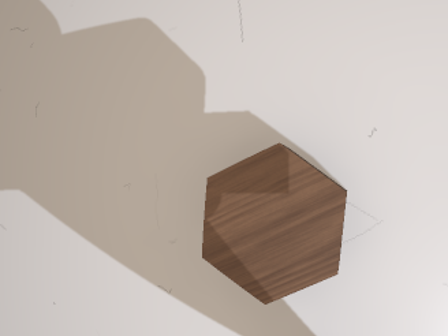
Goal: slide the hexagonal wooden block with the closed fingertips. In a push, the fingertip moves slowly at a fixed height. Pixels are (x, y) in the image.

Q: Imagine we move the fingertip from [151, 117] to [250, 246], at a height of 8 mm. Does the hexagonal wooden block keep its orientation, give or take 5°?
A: No.
